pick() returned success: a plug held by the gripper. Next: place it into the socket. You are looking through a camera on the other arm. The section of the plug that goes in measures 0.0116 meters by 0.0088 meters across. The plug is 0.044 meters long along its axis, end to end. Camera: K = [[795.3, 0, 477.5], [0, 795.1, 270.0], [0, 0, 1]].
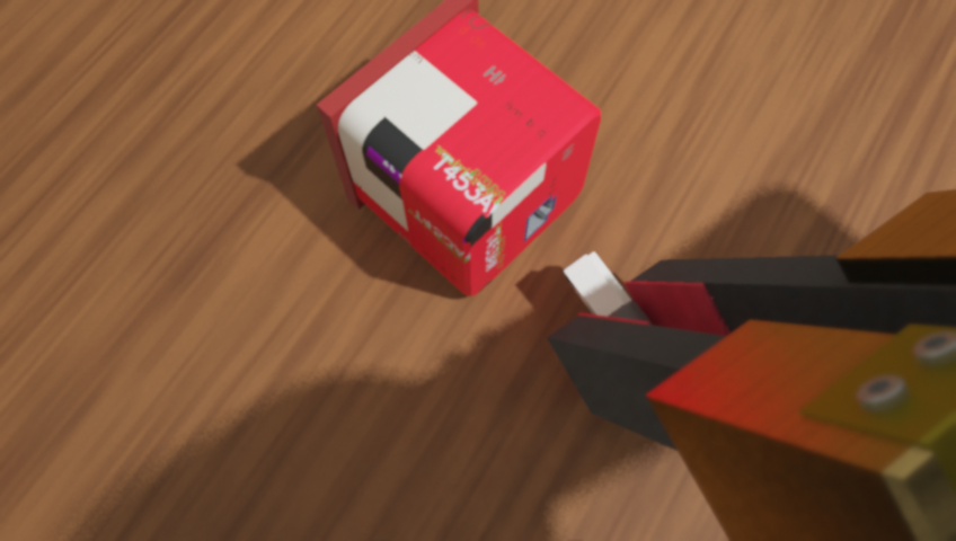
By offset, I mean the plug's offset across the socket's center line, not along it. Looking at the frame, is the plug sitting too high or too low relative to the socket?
Too low
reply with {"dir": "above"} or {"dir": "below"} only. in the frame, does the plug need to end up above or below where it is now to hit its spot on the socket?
{"dir": "above"}
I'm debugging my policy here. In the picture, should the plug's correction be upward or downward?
Upward
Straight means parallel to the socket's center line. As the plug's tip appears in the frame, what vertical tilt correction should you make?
Tip tilted down
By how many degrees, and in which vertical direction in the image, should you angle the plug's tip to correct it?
12.0° down
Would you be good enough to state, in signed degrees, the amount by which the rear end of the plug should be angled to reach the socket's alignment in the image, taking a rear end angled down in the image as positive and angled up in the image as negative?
-12.0°
